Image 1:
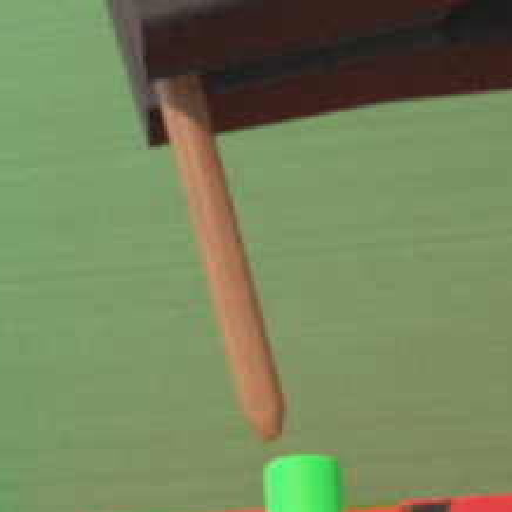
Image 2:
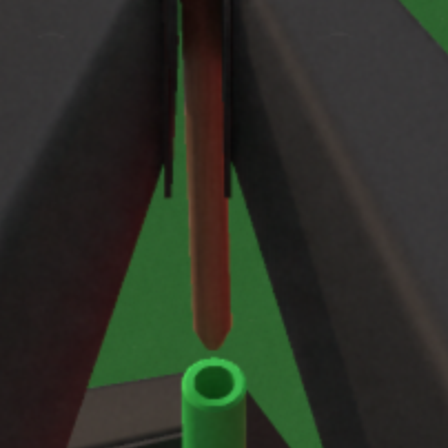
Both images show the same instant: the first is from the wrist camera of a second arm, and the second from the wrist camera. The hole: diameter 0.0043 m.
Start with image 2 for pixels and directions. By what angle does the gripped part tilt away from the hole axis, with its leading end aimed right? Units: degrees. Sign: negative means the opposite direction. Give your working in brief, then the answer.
Leading end at [212, 344]
30 mm back along its center line: [204, 92]
If it were straight, that would be at [212, 126]
The difference has a component of 8.3 px left
At about 10.46 px/mm, that's 8.3 / 10.46 = 0.8 mm
Its back end leans asin(0.8 / 30) = 2° that way, so its leading end points right
Answer: 2

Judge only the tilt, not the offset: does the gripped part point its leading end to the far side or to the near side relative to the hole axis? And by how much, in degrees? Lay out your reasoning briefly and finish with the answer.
If it were straight, the gripped part would be seen about 40° from end-on
It's seen about 51° from end-on
Its back end leans 51 - 40 = 11° to the far side, so its leading end points to the near side
Answer: 11 degrees to the near side

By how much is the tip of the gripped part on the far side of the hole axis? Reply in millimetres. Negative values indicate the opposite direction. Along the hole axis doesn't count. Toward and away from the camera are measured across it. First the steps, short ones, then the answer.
Image 2: leading end at [212, 344], hole at [214, 382]
Image 1: leading end at [271, 437], hole at [302, 464]
Let g be the gap along the axis, d the offset away from image 2's camera, and s the offset to the right in image 2
s ≈ -0.1 mm
In image 2 it looks 3.7 mm out along the axis: 0.63 g + 0.78 d = 3.7
In image 1 it looks 2.6 mm out along the axis: 0.97 g + 0.02 d - 0.25 s = 2.6
Solving: g = 2.6 mm, d = 2.6 mm
Answer: 2.6
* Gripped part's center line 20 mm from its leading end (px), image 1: [216, 229]
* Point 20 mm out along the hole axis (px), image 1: [288, 253]
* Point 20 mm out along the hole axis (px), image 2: [214, 244]
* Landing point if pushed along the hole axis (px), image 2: [212, 361]
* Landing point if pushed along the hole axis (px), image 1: [272, 465]

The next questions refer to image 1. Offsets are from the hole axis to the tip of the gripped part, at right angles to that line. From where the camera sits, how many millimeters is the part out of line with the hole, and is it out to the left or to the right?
2.7 mm, to the left

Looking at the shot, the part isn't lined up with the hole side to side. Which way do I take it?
Right
